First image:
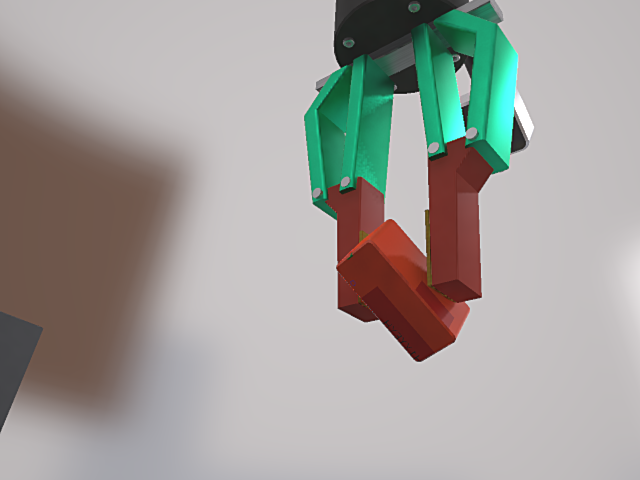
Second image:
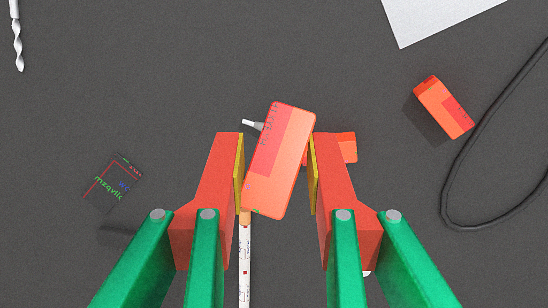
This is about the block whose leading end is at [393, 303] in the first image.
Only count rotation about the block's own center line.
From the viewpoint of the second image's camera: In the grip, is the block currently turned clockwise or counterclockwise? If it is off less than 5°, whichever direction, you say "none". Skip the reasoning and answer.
clockwise
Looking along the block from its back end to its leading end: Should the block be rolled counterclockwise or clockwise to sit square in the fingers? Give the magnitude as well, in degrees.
18.7° counterclockwise
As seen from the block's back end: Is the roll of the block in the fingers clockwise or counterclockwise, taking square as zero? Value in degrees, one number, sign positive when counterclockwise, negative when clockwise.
-18.7
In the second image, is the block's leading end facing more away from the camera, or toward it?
away
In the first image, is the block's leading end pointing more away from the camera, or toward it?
toward
